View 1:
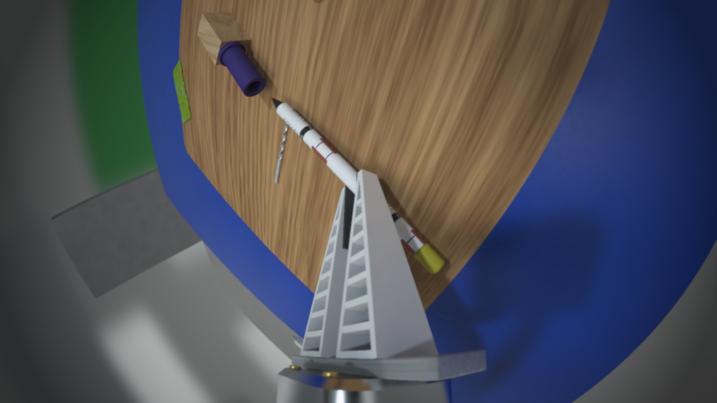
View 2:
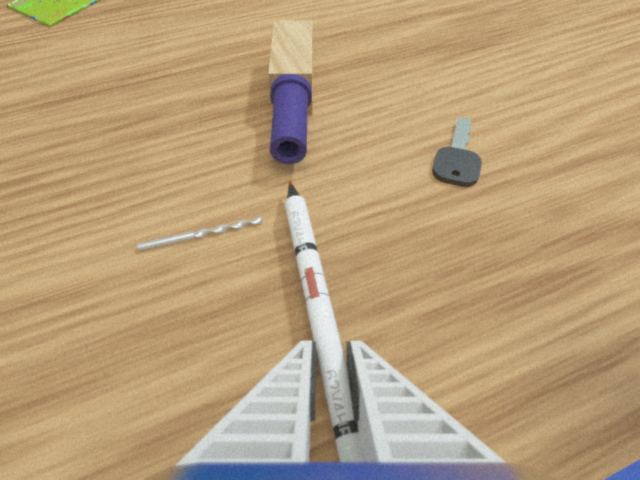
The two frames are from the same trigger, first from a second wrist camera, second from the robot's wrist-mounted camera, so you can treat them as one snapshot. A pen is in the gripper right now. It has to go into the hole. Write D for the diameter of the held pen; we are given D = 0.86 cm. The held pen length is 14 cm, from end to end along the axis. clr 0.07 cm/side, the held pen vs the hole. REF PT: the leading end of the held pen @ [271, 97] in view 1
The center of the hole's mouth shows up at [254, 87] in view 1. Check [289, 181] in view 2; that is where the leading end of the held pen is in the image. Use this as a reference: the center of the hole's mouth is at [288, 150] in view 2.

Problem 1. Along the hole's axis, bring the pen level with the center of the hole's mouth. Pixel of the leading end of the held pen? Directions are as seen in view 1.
[262, 85]
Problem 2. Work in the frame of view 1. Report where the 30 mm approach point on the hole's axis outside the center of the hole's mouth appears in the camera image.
[276, 118]
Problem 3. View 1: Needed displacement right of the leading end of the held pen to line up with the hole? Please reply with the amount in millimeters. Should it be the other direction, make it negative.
-5.0
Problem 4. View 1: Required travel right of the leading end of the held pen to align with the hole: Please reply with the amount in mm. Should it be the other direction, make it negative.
-5.0
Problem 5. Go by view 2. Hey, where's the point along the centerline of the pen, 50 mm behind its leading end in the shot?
[311, 274]
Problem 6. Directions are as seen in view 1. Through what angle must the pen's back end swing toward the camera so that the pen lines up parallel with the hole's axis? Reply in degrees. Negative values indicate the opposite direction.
-10
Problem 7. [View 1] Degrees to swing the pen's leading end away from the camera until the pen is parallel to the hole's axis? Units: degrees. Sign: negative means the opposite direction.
-10
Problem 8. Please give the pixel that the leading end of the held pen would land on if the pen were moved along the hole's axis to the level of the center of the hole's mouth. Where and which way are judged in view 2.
[290, 160]
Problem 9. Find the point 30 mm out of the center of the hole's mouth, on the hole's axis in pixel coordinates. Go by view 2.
[285, 202]
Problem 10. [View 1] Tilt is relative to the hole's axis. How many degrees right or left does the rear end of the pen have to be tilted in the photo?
6° left.
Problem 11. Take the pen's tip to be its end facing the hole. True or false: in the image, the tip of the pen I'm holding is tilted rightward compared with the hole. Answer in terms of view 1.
False
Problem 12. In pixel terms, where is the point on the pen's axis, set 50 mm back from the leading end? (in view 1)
[318, 145]
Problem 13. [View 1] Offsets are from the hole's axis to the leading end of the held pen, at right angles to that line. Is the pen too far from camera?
Yes
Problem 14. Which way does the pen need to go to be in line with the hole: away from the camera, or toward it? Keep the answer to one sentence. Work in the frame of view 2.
It needs to go toward the camera.
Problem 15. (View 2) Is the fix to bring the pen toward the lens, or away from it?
Toward the lens, 5.8 mm.
